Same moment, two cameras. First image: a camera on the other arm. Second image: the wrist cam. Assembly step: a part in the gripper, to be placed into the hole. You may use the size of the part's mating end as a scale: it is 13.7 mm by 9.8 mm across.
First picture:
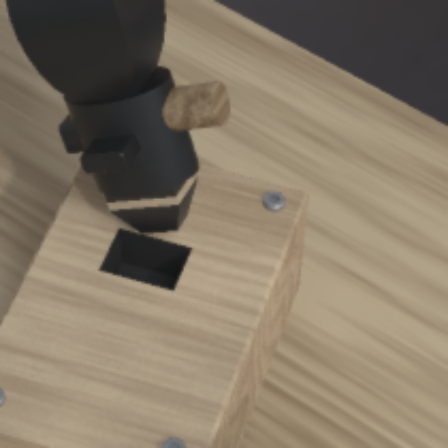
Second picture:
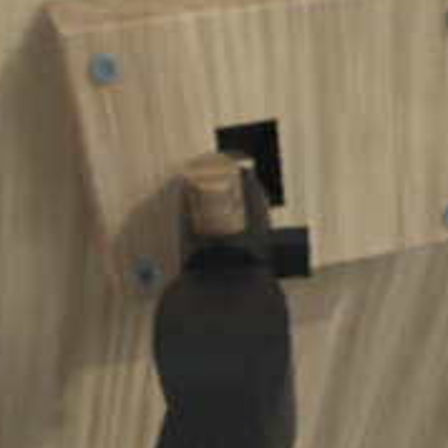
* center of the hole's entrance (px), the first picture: (146, 259)
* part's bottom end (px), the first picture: (164, 224)
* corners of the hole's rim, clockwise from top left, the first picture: (118, 227), (192, 247), (173, 291), (98, 270)
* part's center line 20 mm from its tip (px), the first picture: (129, 123)
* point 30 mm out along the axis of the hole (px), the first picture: (138, 139)
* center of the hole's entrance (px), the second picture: (251, 168)
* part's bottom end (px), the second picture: (224, 170)
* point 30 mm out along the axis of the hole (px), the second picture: (302, 229)
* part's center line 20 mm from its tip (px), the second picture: (226, 260)
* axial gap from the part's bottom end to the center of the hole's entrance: 4.2 mm
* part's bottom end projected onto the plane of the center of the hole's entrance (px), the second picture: (218, 162)
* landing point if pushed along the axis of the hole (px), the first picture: (165, 240)
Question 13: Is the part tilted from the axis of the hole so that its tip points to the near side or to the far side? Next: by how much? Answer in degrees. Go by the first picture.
near side, 22 degrees
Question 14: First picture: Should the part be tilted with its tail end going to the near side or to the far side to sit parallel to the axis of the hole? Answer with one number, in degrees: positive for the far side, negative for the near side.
-22
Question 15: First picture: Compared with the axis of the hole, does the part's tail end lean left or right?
left
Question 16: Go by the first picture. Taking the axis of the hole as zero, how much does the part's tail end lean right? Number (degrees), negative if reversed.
-15
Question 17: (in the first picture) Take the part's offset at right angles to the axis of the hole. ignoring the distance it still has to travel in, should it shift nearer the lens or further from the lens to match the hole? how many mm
nearer the lens, 4.3 mm
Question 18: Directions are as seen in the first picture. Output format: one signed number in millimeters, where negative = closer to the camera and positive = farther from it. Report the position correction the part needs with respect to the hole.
-4.3
